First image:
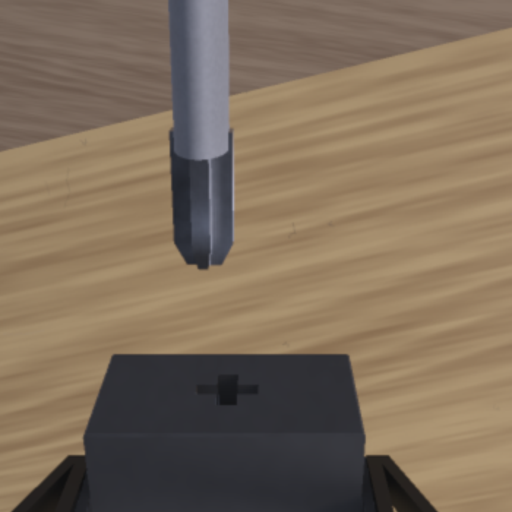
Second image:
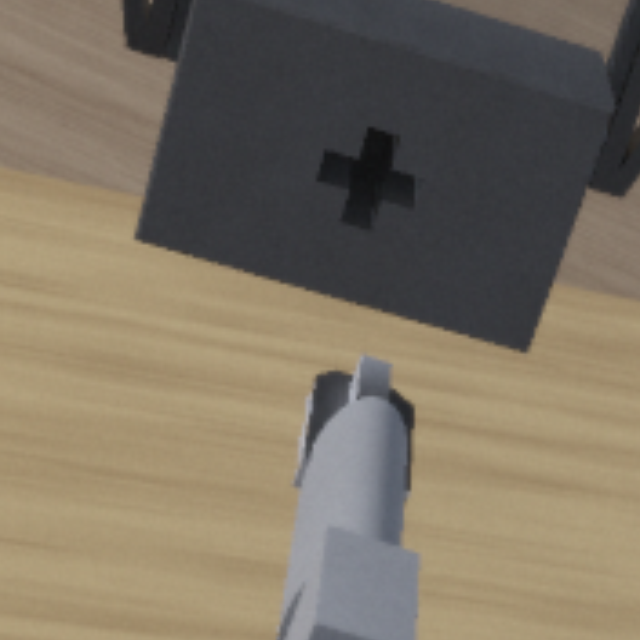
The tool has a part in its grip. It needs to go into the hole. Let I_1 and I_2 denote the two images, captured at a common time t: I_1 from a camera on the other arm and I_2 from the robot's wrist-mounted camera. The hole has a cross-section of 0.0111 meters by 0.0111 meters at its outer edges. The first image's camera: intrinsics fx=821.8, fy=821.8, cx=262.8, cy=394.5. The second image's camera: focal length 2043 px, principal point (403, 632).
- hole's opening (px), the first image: (227, 389)
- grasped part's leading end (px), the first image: (204, 263)
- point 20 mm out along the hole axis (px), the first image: (224, 283)
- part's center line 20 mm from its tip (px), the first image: (202, 152)
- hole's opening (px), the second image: (370, 179)
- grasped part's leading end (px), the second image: (362, 387)
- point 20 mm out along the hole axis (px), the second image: (364, 244)
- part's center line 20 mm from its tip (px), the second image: (353, 471)
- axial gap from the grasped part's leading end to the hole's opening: 18 mm
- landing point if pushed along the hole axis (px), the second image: (367, 322)
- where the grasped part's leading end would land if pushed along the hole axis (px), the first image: (208, 349)

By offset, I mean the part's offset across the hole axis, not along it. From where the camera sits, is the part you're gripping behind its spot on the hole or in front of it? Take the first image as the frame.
Behind

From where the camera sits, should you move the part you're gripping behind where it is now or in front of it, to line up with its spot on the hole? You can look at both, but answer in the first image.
In front

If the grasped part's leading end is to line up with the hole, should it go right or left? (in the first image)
right

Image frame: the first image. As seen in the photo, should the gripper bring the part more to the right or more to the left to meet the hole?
It should bring it more to the right.

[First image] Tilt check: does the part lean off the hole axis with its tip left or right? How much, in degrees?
1° left
